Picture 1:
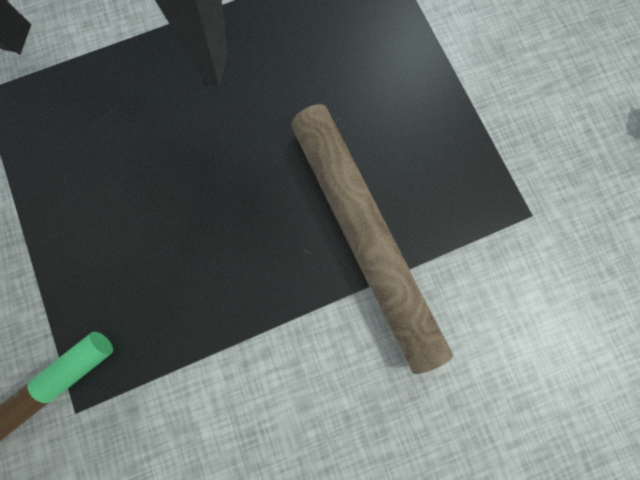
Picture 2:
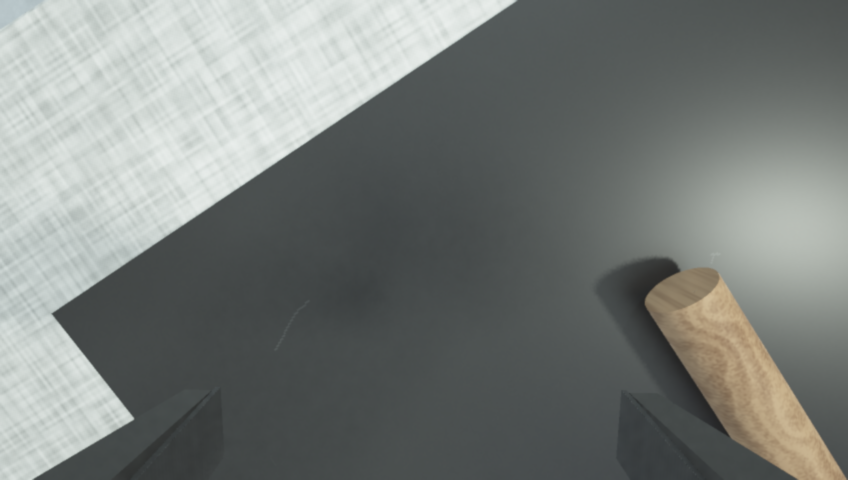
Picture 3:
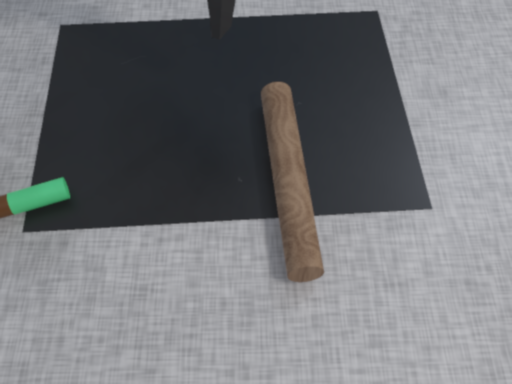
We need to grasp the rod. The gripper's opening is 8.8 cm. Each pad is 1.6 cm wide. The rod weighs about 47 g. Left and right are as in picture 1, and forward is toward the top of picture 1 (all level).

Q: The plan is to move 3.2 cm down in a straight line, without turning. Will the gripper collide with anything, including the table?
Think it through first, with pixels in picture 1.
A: Path of the gripper's tip: (117, 55) to (149, 94)
Height above the table: 7.0 cm to 3.8 cm
Nothing is in the way.
Answer: No
